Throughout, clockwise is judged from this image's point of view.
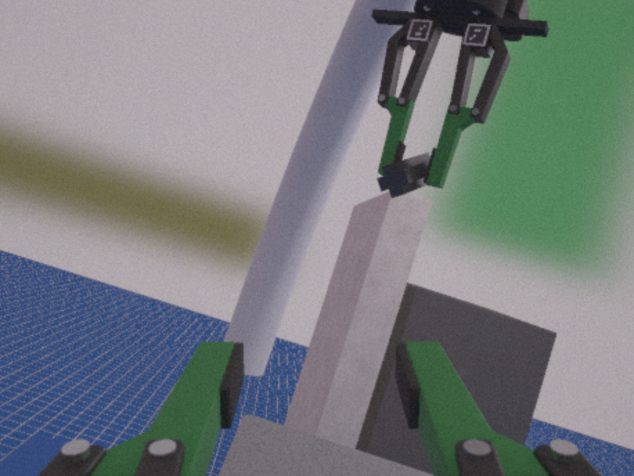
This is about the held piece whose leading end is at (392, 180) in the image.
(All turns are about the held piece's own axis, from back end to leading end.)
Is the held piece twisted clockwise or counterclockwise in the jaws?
counterclockwise
